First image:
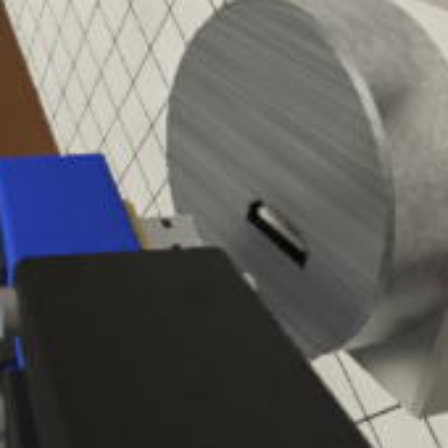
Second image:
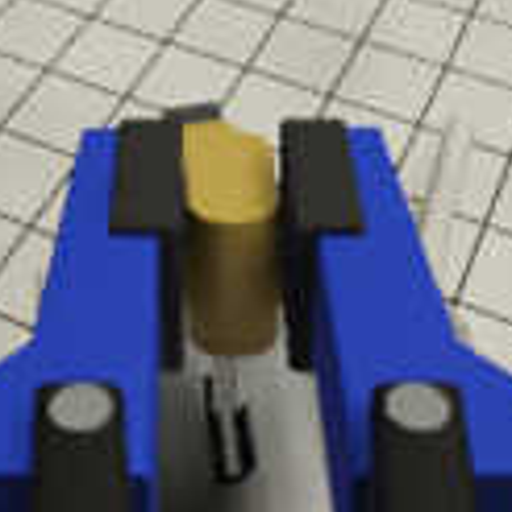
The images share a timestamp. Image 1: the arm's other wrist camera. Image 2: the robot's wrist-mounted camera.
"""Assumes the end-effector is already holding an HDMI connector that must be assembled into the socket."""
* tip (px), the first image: (198, 246)
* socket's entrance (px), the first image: (276, 229)
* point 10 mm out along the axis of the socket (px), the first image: (216, 242)
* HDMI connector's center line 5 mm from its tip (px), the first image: (164, 248)
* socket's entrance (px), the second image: (228, 427)
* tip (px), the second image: (231, 365)
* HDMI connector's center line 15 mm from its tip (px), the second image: (231, 260)
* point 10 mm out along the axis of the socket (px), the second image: (230, 380)
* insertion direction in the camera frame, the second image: [0.01, 0.78, 0.62]
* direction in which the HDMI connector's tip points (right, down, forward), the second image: [0.02, 0.91, 0.42]
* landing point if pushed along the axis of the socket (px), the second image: (229, 427)
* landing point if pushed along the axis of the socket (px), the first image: (276, 229)
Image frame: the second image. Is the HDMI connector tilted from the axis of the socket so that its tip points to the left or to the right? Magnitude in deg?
1.4° right
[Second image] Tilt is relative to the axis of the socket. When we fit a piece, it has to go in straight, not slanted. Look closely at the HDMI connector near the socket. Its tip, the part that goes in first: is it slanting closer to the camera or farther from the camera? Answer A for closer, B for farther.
A
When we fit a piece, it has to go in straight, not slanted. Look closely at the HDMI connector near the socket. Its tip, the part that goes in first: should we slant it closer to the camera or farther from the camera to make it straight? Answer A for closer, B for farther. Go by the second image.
B
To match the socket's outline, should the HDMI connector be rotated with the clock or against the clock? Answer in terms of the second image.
against
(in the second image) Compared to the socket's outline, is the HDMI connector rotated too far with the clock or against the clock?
with
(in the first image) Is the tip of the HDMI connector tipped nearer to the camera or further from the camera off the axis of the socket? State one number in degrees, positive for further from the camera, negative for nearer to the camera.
-10.0
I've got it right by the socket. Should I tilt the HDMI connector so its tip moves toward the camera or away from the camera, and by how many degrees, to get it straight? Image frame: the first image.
Tip away from the camera, 10.0°
